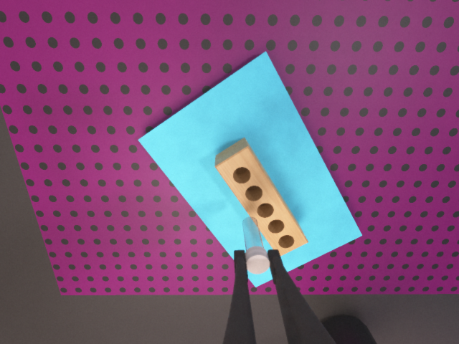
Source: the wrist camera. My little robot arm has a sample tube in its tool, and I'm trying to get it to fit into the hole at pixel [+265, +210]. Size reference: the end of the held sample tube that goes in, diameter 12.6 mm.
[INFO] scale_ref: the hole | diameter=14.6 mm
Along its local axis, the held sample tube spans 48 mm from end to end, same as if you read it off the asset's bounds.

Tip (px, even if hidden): [249, 222]
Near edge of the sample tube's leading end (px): [248, 216]
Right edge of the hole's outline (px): [273, 208]
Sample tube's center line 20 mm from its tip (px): [252, 237]
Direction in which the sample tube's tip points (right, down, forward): [-0.01, -0.36, 0.93]
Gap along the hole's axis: 13 mm
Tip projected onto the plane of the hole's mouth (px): [248, 214]
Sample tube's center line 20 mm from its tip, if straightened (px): [252, 237]
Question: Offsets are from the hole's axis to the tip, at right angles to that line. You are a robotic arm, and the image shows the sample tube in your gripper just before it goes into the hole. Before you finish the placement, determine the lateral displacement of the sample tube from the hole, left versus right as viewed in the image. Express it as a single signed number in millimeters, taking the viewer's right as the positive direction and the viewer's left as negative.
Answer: -15 mm
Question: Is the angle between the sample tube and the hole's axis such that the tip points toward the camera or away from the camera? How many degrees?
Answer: 0°
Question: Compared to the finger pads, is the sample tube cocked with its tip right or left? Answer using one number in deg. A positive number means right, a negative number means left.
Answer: 0
